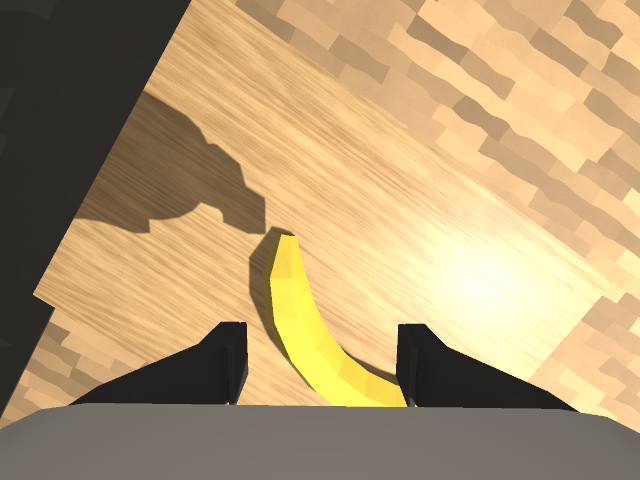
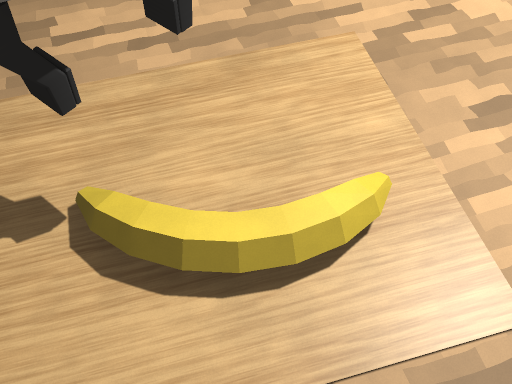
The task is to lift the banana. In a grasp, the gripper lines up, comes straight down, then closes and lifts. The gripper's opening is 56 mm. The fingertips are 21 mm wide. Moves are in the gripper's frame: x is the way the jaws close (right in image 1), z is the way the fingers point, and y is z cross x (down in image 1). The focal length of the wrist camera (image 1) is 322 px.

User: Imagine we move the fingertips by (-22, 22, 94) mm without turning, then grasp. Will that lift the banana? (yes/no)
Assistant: yes

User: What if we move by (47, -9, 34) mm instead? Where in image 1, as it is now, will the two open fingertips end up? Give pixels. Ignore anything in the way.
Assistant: (363, 294) and (482, 295)

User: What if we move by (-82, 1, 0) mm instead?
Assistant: (32, 346) and (179, 348)
